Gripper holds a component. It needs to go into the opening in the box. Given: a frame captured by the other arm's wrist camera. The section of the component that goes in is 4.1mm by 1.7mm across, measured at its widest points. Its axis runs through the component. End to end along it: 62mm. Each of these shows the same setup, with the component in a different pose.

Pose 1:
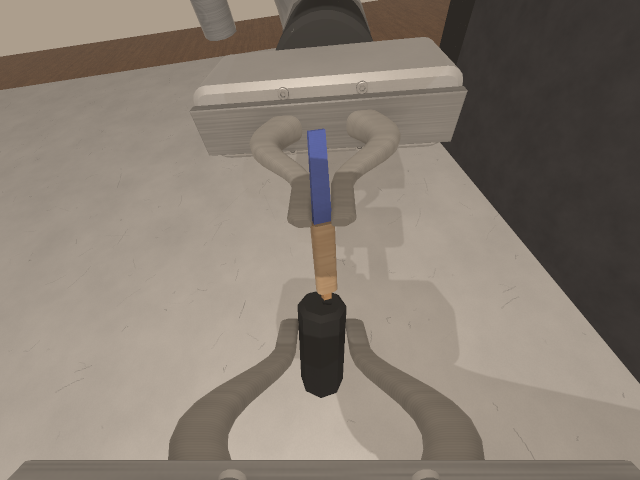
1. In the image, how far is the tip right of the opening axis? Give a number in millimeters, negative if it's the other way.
0
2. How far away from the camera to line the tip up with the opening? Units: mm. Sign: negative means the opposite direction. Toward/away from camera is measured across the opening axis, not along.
1
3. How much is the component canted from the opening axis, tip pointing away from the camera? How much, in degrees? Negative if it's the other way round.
7
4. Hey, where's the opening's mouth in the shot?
(327, 303)

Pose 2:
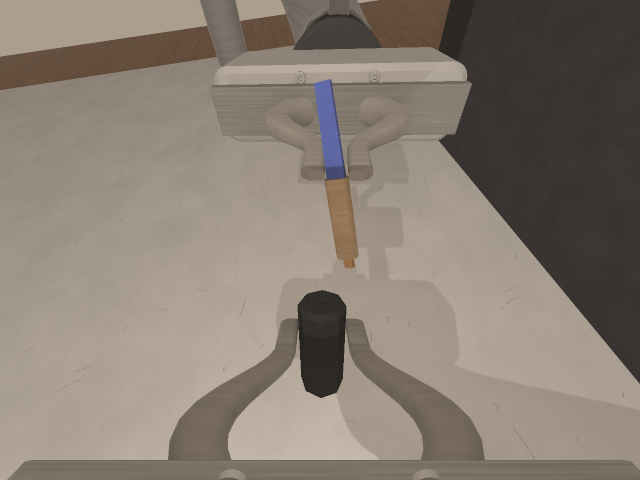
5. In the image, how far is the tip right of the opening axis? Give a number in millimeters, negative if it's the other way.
8
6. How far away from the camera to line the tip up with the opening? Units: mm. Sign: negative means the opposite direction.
-2
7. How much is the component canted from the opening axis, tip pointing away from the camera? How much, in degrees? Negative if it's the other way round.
0
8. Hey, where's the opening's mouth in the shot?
(327, 303)

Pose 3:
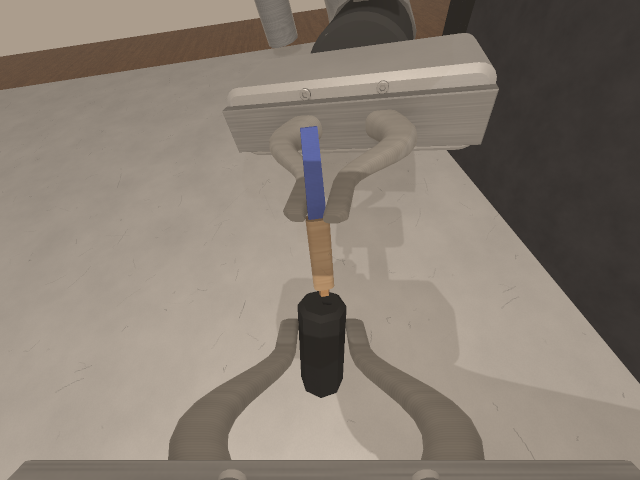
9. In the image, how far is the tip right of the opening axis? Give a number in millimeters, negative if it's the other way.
-1
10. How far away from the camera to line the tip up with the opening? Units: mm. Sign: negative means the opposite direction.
0
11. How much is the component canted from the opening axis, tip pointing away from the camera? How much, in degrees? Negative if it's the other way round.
5
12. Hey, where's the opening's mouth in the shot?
(327, 303)

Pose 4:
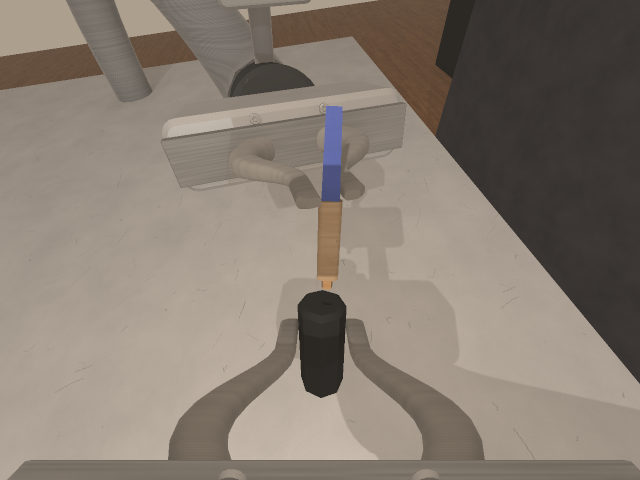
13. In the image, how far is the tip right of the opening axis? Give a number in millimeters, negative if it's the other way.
0
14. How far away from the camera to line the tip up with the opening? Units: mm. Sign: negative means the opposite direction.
2
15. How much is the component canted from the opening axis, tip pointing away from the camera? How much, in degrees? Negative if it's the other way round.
-3
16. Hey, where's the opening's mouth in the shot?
(327, 303)

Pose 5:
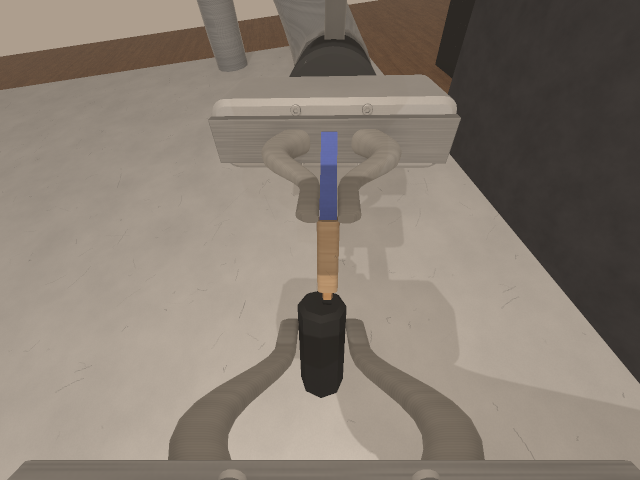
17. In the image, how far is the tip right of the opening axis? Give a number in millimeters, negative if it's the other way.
0
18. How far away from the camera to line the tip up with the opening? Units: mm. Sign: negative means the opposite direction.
0
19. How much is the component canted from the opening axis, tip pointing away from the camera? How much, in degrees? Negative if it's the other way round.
0
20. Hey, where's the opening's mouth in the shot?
(327, 303)

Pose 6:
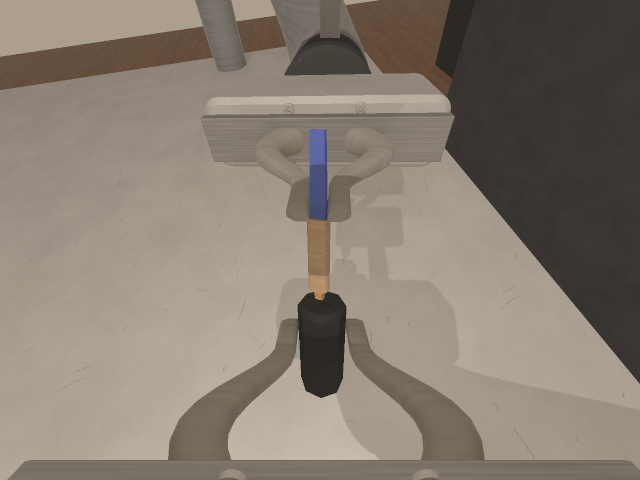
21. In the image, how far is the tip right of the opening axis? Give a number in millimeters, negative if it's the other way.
-3
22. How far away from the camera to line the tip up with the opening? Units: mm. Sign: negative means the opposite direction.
1
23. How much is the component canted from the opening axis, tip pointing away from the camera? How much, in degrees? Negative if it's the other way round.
0
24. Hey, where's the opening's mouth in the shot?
(327, 303)
